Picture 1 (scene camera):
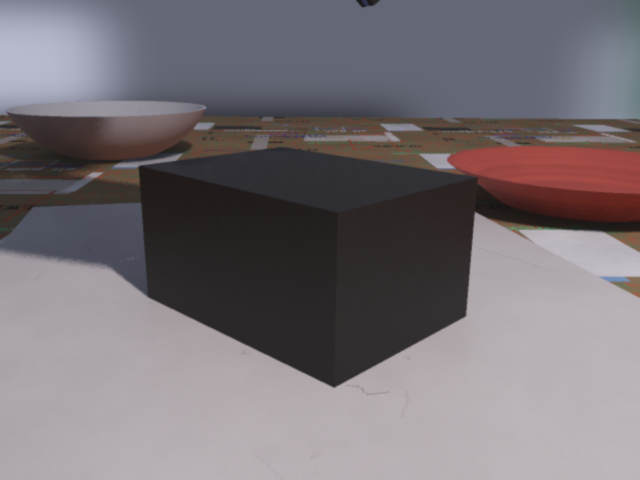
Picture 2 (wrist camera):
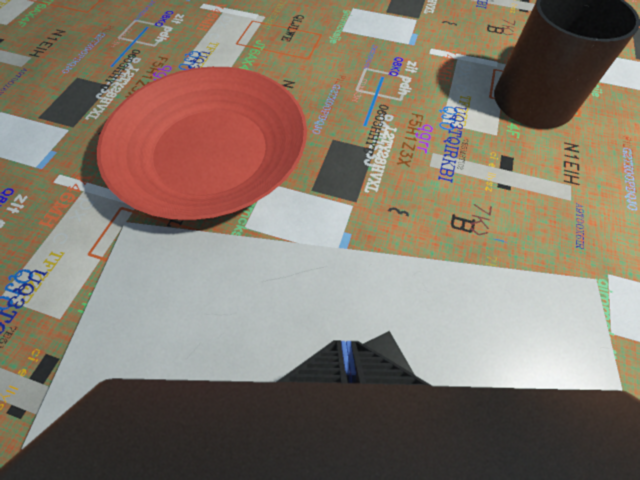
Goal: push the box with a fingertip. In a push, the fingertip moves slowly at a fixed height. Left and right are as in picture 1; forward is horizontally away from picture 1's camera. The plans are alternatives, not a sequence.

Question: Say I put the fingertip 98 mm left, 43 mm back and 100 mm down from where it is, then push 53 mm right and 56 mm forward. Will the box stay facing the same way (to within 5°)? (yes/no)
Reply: no

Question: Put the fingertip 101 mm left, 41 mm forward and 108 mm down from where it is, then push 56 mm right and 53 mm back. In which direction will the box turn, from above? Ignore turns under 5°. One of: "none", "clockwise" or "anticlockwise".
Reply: anticlockwise

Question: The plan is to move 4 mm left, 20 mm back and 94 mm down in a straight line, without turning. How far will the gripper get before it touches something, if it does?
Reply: About 59 mm

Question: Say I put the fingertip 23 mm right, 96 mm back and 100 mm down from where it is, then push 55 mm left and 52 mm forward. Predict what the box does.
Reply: It slides, and turns clockwise by about 40° (seen from above).

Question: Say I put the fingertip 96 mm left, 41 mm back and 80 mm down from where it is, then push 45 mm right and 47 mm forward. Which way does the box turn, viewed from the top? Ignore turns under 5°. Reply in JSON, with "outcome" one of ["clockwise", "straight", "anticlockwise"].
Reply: {"outcome": "clockwise"}

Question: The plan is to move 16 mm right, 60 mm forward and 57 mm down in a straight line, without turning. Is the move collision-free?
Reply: Yes.
